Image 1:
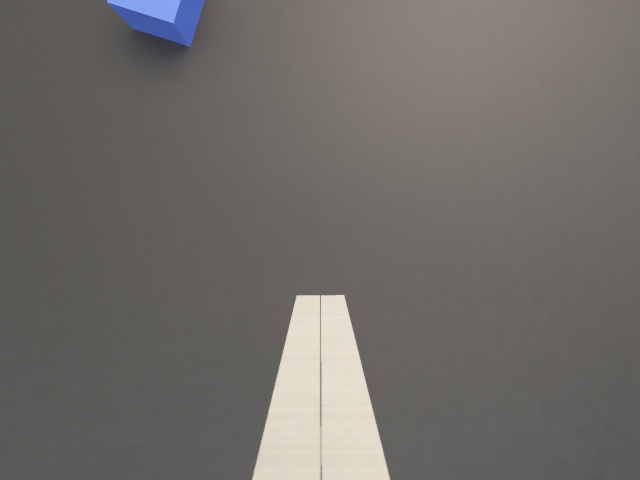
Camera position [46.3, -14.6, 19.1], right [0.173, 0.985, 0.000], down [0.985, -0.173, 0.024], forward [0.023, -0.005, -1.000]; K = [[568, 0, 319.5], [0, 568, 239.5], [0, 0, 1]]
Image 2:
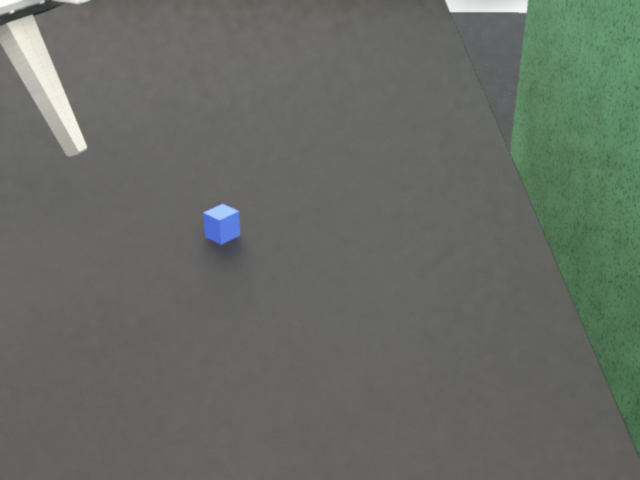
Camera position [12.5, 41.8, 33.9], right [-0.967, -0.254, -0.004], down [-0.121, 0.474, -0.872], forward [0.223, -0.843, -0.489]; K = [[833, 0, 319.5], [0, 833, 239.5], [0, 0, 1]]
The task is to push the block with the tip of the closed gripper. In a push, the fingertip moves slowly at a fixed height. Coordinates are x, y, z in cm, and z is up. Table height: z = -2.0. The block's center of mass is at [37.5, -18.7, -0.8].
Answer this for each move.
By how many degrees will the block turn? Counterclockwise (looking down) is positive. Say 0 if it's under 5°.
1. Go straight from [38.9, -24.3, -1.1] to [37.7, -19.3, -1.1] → 0
